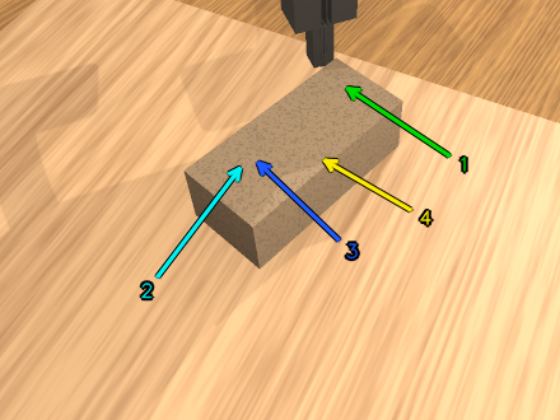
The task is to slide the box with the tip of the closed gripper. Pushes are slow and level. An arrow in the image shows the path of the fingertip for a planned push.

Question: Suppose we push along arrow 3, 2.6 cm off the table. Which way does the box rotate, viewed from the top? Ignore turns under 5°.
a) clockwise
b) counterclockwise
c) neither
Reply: a
